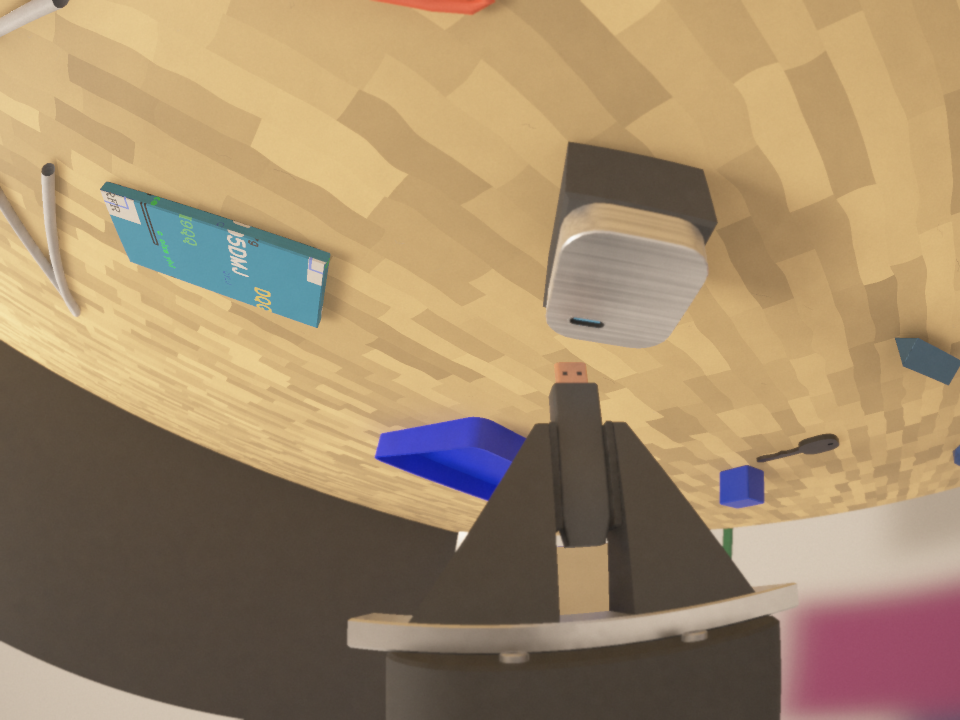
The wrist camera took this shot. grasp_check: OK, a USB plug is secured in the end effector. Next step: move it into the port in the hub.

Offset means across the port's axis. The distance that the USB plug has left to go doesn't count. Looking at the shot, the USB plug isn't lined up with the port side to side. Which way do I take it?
Right
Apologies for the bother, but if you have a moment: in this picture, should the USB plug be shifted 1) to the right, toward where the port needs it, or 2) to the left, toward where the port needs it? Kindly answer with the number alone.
1
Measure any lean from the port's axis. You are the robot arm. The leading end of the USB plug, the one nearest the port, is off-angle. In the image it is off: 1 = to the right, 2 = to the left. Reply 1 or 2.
2
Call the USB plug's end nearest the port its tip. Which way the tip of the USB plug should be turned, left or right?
It should be turned to the right.
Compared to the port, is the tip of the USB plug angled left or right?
Left.
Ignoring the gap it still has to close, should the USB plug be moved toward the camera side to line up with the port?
Yes
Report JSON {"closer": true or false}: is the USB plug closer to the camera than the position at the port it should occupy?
{"closer": false}
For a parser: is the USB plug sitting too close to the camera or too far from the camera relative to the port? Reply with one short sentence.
It is too far from the camera.
